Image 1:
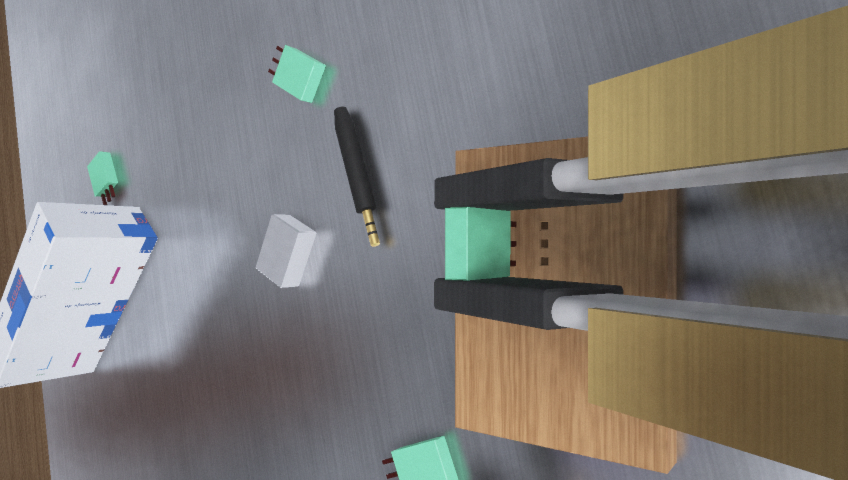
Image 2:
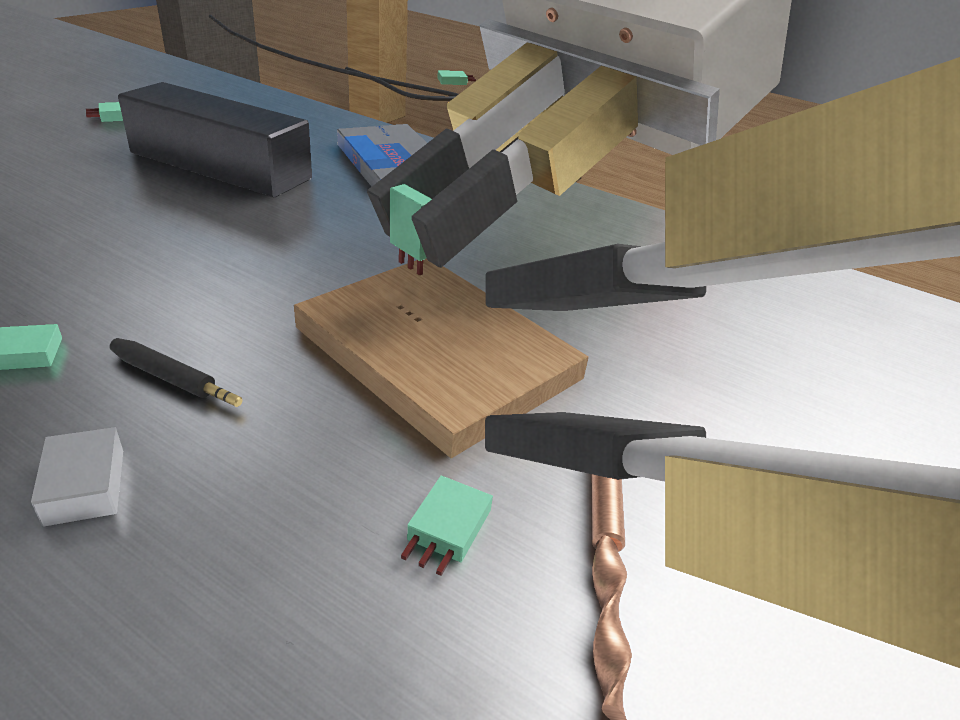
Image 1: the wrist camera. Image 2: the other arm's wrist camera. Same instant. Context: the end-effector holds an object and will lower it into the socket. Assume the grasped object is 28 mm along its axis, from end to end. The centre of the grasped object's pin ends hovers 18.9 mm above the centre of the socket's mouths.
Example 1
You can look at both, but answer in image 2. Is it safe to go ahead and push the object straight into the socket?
Yes. It's lined up and straight, so push it straight in.
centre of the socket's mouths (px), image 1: (544, 243)
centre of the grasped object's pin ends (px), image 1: (513, 243)
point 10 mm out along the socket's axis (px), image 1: (528, 243)
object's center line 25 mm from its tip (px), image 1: (462, 243)
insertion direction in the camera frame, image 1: [0.59, 0.00, 0.81]
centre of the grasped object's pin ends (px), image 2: (410, 268)
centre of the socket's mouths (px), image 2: (409, 312)
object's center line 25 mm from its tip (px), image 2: (412, 202)
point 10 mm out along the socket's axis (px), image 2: (409, 289)
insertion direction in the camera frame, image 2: [-0.08, 0.80, 0.60]
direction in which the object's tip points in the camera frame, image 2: [-0.08, 0.80, 0.60]
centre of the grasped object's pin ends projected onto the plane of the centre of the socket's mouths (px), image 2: (409, 313)
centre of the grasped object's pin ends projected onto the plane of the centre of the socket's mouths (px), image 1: (543, 243)
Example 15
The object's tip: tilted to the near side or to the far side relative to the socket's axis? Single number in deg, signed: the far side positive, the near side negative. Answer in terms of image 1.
0
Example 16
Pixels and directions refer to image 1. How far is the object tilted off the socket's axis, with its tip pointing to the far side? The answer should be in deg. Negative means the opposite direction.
0
